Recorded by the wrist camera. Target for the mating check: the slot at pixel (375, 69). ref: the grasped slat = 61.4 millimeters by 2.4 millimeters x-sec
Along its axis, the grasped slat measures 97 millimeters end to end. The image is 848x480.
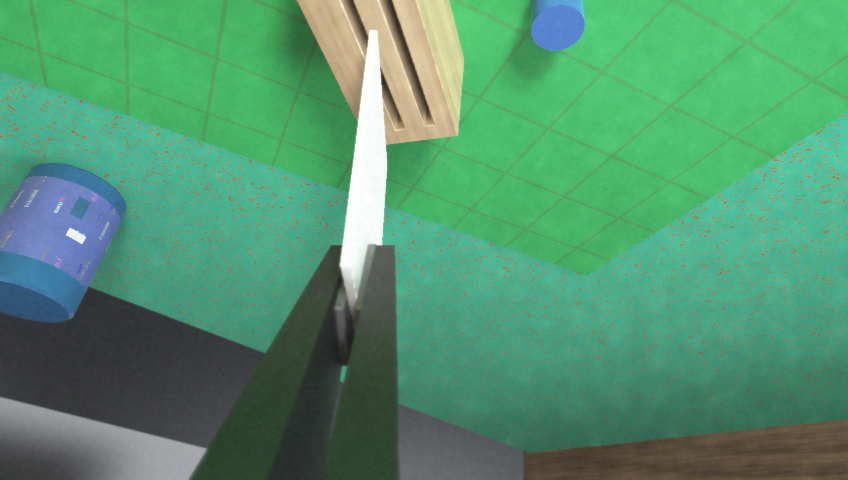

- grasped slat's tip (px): [379, 105]
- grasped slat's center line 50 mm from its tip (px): [370, 203]
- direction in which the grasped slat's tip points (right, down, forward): [0.01, -0.78, 0.62]
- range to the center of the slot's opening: 21.3 cm
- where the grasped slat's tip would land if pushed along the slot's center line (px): [383, 85]
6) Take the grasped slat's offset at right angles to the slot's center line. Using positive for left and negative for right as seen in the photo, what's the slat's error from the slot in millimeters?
-4.3 mm
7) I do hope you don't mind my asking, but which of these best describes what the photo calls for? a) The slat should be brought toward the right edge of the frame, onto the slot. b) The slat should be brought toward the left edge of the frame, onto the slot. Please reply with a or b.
b
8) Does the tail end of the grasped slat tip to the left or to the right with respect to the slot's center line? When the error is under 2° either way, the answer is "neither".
right
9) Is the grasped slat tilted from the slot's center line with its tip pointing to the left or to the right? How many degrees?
left, 4°
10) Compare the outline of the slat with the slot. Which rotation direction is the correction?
Counterclockwise
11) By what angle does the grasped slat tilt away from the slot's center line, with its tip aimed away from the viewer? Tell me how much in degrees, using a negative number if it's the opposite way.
+6
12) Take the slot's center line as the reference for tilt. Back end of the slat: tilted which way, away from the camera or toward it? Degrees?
Toward the camera, 6°
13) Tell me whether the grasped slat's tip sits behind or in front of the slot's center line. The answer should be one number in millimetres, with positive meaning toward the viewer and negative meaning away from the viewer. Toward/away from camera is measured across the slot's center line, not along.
-6.4
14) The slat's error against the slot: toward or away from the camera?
Away
